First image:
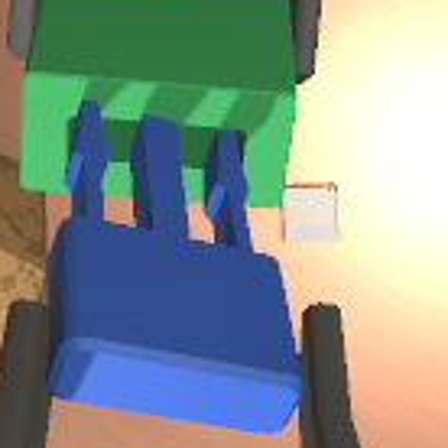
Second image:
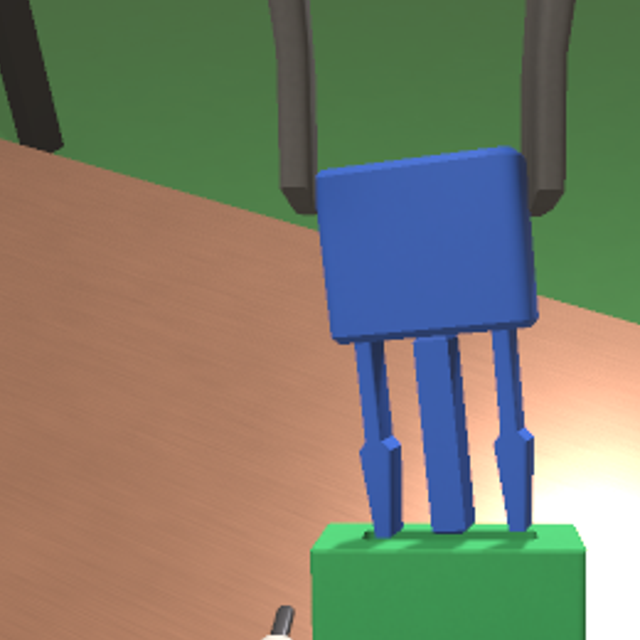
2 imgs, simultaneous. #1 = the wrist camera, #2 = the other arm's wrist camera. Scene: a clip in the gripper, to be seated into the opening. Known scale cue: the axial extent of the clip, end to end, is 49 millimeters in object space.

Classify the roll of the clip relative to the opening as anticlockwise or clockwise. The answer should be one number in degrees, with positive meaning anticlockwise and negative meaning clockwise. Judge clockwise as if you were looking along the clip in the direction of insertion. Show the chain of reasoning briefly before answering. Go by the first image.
Across its leading end, its midline runs from [76, 116] to [225, 150]
Matched to the opening, that would run from [73, 131] to [229, 136]
So it's rolled about 13° clockwise
Answer: -13
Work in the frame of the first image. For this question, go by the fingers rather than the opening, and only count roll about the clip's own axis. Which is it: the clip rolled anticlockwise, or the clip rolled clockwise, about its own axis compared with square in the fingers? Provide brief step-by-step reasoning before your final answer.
Across its leading end, its midline runs from [76, 116] to [225, 150]
Square in the fingers, that would run from [73, 136] to [230, 130]
So it's rolled about 18° clockwise
Answer: clockwise
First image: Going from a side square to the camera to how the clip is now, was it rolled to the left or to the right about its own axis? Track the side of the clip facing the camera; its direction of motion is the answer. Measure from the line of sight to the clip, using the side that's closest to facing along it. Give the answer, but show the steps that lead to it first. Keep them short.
Across its leading end, its midline runs from [76, 116] to [225, 150]
Square to the camera, that would run from [73, 141] to [230, 126]
So it's rolled about 22° to the right
Answer: right
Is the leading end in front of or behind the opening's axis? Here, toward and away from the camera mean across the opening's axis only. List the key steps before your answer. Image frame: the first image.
The first image: leading end at [152, 133], opening at [156, 143]
The second image: leading end at [454, 530], opening at [450, 534]
Let g be the gap along the axis, d the offset away from the first image's camera, and s the offset to the right in the first image
s ≈ -0.6 mm
In the first image it looks -1.3 mm out along the axis: 0.57 g + 0.82 d = -1.3
In the second image it looks 0.7 mm out along the axis: 0.98 g + 0.2 d = 0.7
Solving: g = 1.2 mm, d = -2.4 mm
Answer: in front
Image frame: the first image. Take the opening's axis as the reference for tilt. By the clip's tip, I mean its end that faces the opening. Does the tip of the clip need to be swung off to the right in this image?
Yes.
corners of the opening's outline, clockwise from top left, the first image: [67, 115], [247, 130], [242, 172], [65, 157]
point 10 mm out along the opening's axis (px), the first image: [153, 187]
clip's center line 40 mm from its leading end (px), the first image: [172, 335]
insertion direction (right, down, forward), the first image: [-0.02, -0.56, 0.83]
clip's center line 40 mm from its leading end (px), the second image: [425, 233]
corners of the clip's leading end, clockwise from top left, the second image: [374, 538], [388, 528], [533, 521], [525, 531]
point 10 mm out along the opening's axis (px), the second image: [449, 464]
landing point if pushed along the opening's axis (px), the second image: [454, 538]
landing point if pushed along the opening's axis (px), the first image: [152, 129]
